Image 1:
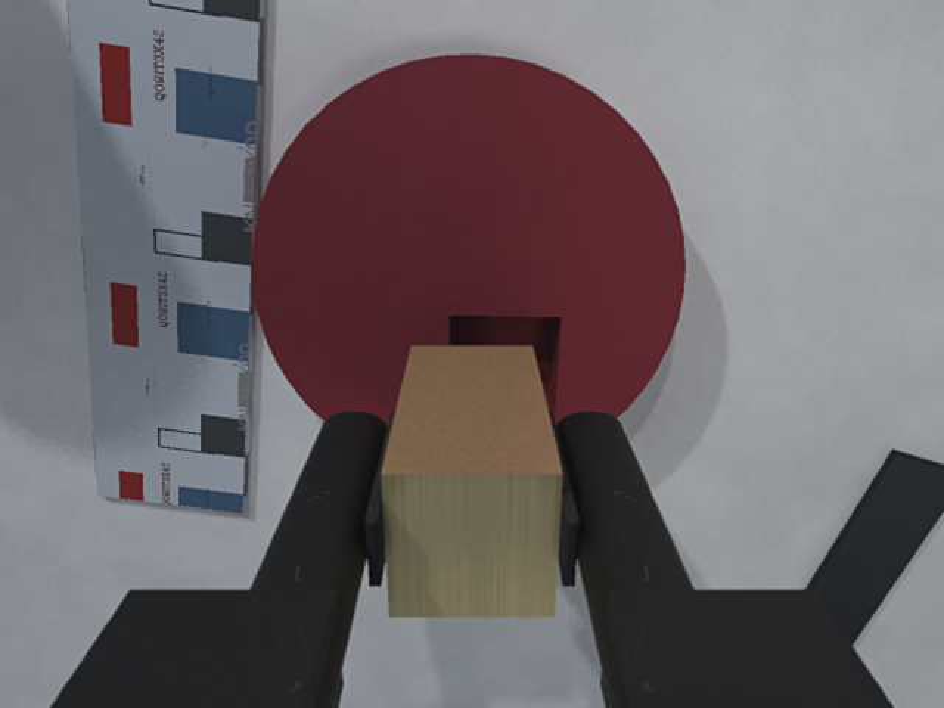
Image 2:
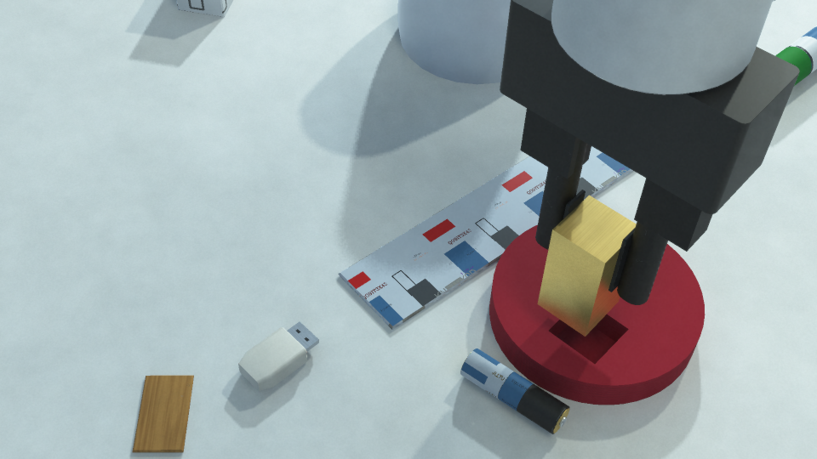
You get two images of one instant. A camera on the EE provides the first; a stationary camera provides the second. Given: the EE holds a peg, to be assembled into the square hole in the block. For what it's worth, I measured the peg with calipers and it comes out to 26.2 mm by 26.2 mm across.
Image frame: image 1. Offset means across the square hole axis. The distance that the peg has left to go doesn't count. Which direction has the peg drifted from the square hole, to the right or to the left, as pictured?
It has drifted to the left.
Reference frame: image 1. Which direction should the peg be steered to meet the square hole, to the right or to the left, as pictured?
It should be steered to the right.
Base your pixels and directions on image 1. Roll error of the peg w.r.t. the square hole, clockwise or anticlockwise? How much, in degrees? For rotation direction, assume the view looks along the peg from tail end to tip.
1 degree anticlockwise
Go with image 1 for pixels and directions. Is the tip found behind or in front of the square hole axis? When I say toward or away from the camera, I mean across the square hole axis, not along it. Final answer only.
Behind
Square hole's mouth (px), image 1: [503, 368]
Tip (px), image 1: [471, 400]
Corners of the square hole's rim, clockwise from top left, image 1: [449, 315], [561, 317], [554, 417], [448, 416]
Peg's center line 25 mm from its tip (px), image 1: [471, 458]
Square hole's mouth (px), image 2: [588, 329]
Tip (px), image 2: [578, 302]
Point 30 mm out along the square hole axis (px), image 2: [599, 290]
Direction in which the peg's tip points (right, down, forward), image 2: [-0.02, 0.65, 0.76]
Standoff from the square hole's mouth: 15.3 mm
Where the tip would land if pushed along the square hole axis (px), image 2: [573, 322]
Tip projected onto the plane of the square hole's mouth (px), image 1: [471, 373]
